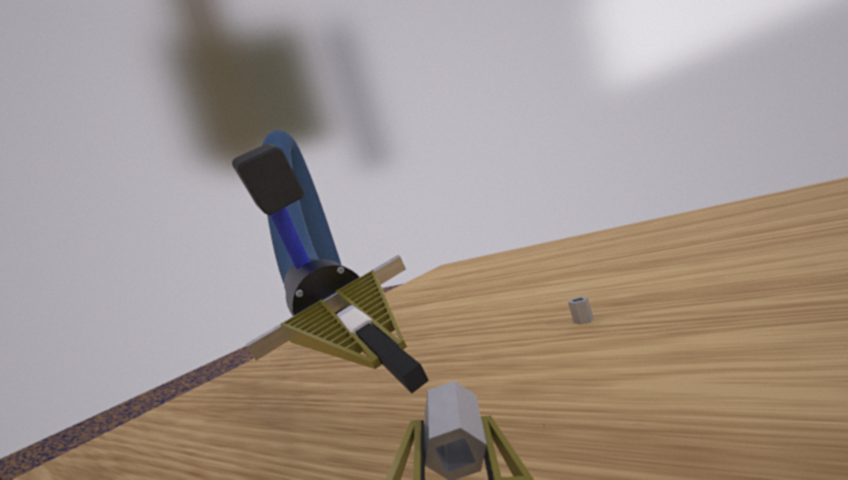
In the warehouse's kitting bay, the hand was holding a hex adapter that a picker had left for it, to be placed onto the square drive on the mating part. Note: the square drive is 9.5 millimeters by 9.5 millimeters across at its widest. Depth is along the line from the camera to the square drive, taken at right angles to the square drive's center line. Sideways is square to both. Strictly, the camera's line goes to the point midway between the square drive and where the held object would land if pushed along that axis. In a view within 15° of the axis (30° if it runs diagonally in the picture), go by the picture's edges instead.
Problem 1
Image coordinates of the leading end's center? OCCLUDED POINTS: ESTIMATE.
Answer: (450, 404)

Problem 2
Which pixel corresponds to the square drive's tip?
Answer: (416, 378)

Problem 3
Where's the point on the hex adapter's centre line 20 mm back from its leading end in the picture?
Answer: (454, 447)

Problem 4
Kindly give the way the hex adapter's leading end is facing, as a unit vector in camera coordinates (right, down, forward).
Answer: [-0.01, -0.27, 0.96]

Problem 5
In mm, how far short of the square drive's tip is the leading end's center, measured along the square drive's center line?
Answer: 25.9 mm

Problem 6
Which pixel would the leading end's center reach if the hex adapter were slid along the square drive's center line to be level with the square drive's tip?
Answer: (418, 376)

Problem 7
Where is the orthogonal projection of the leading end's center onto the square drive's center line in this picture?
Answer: (447, 407)

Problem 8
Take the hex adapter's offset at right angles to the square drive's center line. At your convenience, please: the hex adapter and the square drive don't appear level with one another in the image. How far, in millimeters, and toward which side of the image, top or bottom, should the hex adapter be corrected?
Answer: Toward the bottom, 1.4 mm

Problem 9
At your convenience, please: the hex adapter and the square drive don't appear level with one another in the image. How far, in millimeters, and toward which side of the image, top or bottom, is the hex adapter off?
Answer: Toward the top, 1.4 mm

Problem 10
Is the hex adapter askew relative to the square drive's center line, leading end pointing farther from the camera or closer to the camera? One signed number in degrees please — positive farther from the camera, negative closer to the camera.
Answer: 11

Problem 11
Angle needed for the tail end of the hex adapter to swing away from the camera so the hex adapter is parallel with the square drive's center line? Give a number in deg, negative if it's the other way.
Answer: 11

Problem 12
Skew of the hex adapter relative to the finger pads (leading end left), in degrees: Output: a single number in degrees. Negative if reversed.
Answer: 0

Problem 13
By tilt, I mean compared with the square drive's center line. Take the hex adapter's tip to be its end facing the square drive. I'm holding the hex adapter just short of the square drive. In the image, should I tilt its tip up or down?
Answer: Down

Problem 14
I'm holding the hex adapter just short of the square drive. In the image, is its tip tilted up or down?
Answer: Up

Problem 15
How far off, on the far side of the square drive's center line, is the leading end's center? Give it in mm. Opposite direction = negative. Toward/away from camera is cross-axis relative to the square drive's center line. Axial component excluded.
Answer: 0.1
